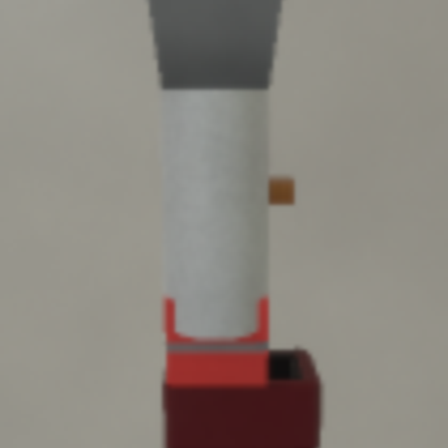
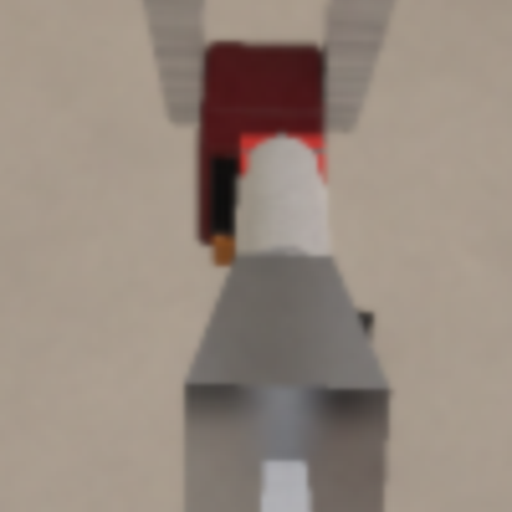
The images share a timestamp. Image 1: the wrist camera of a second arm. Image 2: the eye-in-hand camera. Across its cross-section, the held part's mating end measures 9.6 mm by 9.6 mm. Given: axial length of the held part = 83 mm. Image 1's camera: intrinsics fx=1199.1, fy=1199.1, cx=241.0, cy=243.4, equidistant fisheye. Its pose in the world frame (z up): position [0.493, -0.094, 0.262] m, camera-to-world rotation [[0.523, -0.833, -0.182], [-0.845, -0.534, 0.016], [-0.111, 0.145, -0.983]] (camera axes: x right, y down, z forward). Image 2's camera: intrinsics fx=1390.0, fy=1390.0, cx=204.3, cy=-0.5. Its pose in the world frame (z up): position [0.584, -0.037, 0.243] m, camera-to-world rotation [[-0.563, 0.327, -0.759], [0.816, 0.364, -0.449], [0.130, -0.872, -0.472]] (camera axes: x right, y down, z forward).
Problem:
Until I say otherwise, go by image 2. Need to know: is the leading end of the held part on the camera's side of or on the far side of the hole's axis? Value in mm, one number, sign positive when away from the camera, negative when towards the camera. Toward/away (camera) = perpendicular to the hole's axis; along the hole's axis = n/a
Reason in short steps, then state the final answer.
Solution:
Image 2: tip at (281, 169), hole at (260, 198)
Image 1: tip at (216, 370), hole at (240, 365)
Let g be the gap along the axis, d the offset away from image 2's camera, and s the offset to the right in image 2
s ≈ 2.5 mm
In image 2 it looks -3.5 mm out along the axis: 0.6 g + 0.8 d - 0.01 s = -3.5
In image 1 it looks -0.5 mm out along the axis: 0.97 g + 0.23 d - 0.01 s = -0.5
Solving: g = 0.7 mm, d = -4.8 mm
Final answer: -4.8
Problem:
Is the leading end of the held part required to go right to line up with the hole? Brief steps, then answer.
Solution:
Tip at (281, 169), hole at (260, 198)
Gap along the axis ≈ 0.6 mm
Pushed straight in, it lands at (281, 166)
Its miss has a component of 20.9 px right
Scale that way ≈ 8.32 px/mm
Offset = 20.9 / 8.32 = 2.5 mm
Final answer: no
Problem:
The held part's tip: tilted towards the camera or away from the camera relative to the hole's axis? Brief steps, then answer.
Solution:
If it were straight, the held part would be seen about 36° from end-on
It's seen about 29° from end-on
Its back end leans 36 - 29 = 7° towards the camera, so its tip points away from the camera
Final answer: away
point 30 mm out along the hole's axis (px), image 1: (240, 70)
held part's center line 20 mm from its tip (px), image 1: (215, 170)
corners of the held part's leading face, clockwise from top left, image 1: (171, 355), (260, 354), (264, 386), (169, 387)
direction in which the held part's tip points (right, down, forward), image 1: [0.00, 0.97, 0.25]
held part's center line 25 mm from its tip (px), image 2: (282, 288)
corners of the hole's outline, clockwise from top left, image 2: (215, 159), (306, 162), (304, 235), (215, 232)
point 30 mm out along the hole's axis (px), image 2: (256, 375)
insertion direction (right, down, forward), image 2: [0.05, -0.48, 0.88]
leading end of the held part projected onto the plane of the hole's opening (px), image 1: (216, 376)
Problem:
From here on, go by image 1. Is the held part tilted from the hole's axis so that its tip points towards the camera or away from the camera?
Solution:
away
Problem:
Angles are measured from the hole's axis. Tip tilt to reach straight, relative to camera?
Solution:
7° toward the camera.
